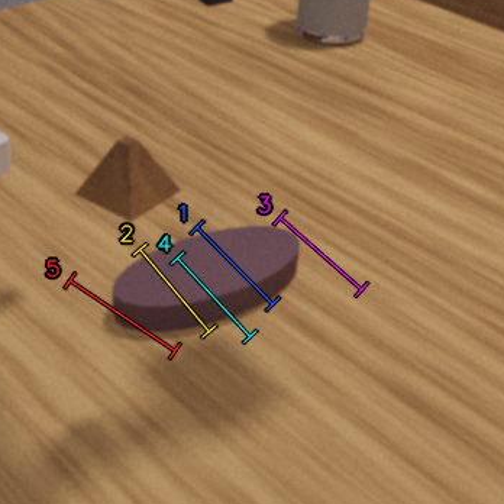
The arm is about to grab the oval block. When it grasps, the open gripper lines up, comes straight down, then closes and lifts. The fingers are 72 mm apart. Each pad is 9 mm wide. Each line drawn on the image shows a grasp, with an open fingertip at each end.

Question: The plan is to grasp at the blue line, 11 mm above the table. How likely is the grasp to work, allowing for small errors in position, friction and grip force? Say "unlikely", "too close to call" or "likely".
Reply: likely
